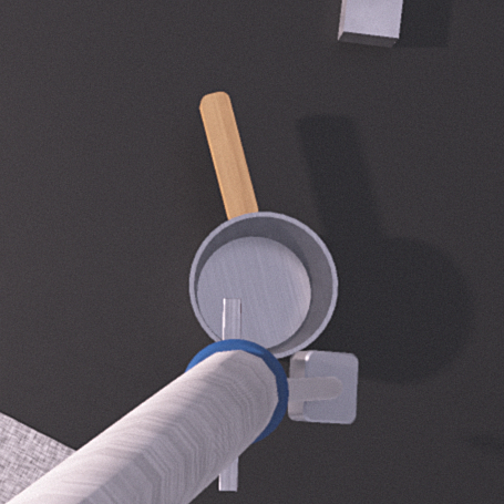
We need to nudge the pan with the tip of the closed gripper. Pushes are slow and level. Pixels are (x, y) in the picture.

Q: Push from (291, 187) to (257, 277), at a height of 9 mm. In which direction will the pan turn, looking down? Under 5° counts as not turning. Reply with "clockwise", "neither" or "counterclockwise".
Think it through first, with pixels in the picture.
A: In the picture, it goes mostly down.
The center of mass is at (255, 282).
The push's line passes through the center of mass.
Pushing down, through the center of mass, slides it with almost no turn.
Answer: neither
